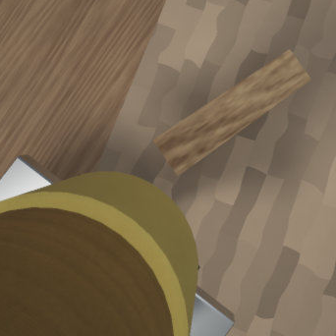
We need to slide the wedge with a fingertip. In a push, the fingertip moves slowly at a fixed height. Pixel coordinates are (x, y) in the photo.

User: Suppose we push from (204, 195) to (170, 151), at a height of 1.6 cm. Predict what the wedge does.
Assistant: It slides, and turns clockwise by about 25° (seen from above).
